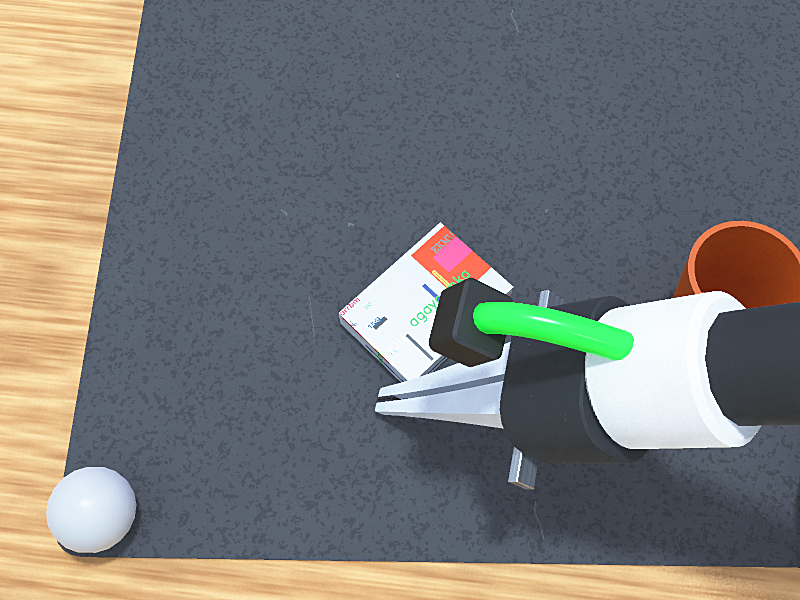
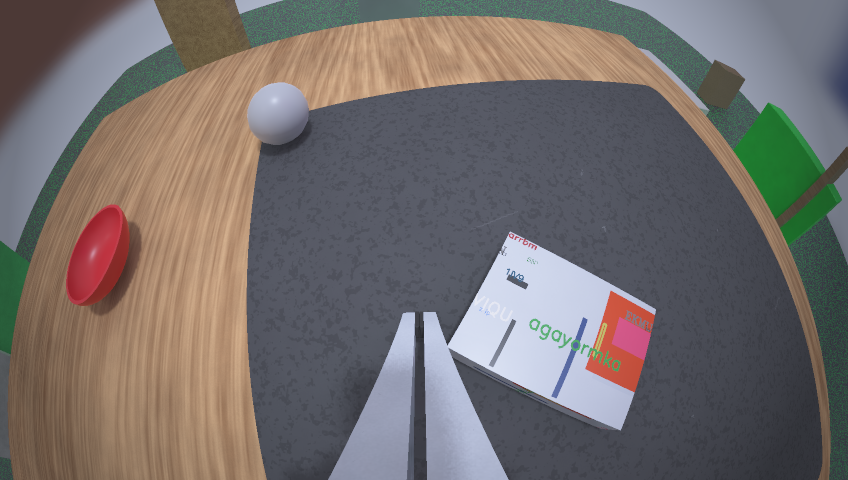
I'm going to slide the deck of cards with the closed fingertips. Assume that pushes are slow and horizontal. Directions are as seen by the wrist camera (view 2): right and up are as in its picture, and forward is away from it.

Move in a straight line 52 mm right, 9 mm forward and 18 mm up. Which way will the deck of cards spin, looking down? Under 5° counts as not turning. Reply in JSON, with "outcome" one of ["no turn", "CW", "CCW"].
{"outcome": "CW"}
